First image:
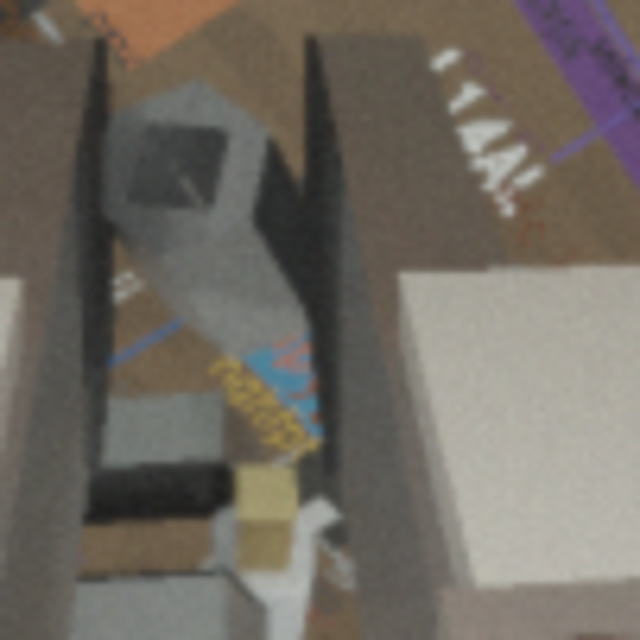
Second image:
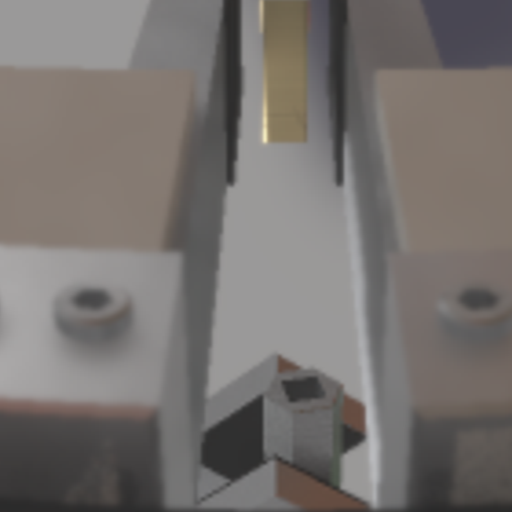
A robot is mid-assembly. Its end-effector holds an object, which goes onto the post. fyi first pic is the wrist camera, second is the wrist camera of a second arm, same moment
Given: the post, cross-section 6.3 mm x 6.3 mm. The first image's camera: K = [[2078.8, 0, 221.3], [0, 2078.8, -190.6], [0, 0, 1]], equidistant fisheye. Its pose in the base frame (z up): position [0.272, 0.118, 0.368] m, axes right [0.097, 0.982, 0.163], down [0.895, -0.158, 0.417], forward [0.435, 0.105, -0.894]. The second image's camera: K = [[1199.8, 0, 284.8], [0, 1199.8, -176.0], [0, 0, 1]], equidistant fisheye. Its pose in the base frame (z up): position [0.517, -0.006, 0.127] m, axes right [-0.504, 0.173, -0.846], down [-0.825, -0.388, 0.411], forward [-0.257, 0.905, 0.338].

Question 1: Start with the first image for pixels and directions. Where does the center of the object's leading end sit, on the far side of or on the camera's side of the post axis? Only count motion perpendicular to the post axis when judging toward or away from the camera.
far side

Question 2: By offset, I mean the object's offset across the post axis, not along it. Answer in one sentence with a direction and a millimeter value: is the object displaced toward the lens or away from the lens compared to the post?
It is displaced 3 mm away from the lens.

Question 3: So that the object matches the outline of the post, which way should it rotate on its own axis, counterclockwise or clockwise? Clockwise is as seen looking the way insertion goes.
counterclockwise
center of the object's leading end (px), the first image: [251, 281]
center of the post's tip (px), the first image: [267, 492]
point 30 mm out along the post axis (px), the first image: [273, 412]
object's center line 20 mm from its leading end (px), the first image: [194, 190]
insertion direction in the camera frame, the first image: [0.00, 0.56, 0.83]
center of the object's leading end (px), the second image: [303, 389]
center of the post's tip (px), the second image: [285, 130]
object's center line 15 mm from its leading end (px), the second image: [303, 452]
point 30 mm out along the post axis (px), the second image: [285, 272]
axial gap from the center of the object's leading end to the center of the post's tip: 58 mm
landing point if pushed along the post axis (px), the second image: [307, 139]
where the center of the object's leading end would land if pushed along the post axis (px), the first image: [245, 465]
